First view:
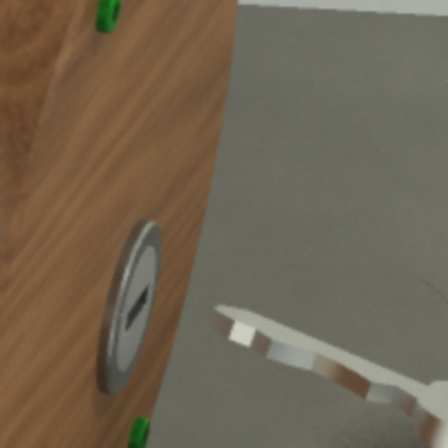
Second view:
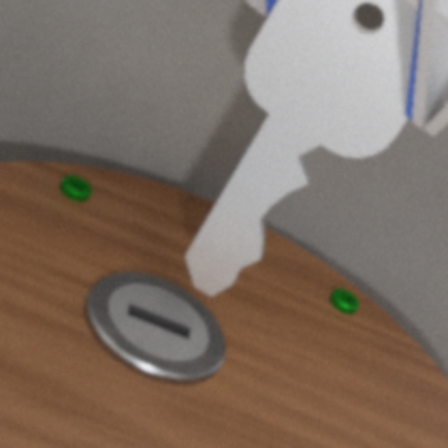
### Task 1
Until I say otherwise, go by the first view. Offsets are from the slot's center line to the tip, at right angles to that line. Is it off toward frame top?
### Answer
Yes

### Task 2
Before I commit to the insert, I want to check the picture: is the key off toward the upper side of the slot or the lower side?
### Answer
It's off toward the upper side in the picture.

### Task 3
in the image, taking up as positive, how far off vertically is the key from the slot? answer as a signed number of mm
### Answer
+1 mm

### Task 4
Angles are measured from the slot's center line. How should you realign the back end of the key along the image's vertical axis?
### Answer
Tilt it up

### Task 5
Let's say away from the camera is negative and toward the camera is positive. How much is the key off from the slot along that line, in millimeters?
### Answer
+3 mm
